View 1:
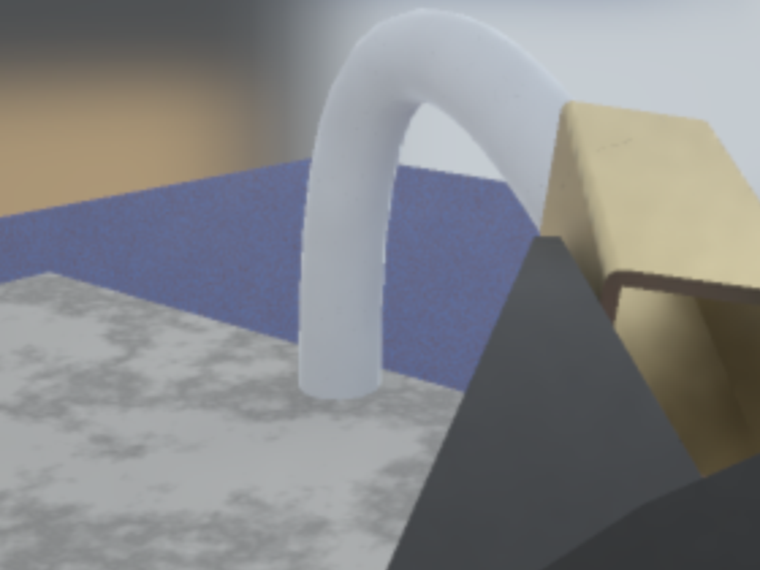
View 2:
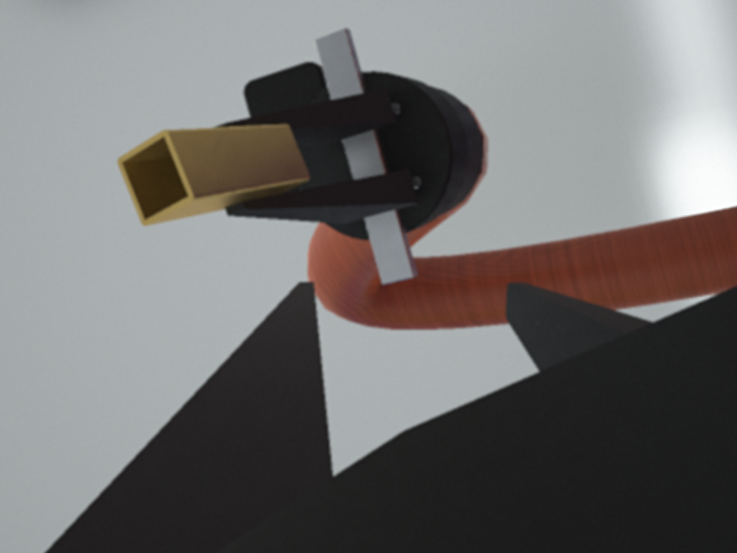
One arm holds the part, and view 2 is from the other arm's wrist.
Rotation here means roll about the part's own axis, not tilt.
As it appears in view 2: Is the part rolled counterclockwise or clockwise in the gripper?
counterclockwise

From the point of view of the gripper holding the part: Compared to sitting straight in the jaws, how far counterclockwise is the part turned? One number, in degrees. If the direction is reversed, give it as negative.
-8

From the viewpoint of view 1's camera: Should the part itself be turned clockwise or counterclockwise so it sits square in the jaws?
counterclockwise

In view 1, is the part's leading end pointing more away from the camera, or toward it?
away
